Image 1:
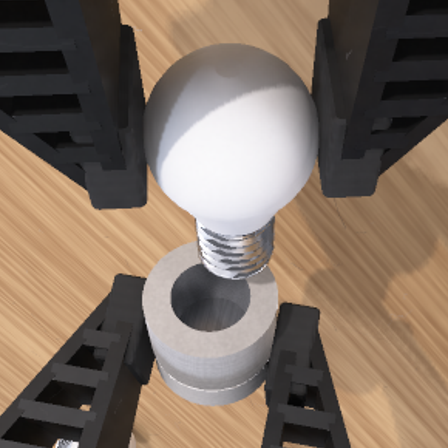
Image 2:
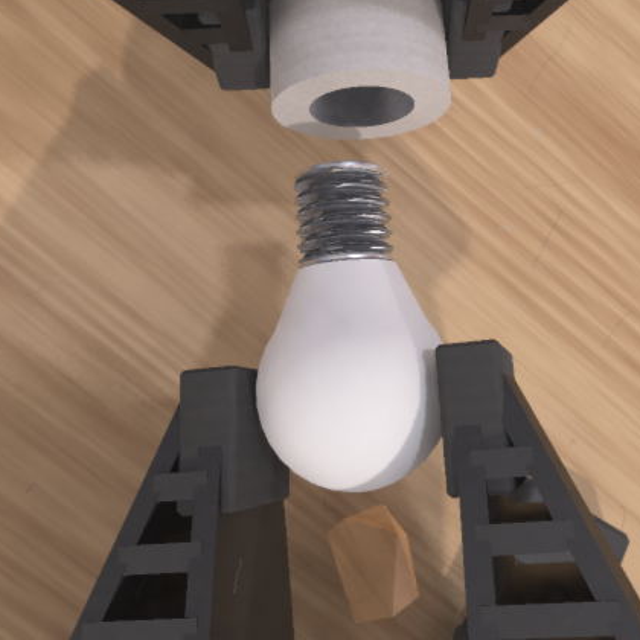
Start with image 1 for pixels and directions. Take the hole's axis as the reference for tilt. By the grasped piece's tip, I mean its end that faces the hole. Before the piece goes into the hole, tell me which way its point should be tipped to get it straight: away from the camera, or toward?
Away
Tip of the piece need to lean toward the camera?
No
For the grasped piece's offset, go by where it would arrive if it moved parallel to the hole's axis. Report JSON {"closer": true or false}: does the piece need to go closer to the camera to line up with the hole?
{"closer": true}
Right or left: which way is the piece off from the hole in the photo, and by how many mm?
Right, 5 mm
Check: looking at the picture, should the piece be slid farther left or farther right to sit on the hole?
Farther left
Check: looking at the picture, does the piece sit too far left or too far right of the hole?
Too far right
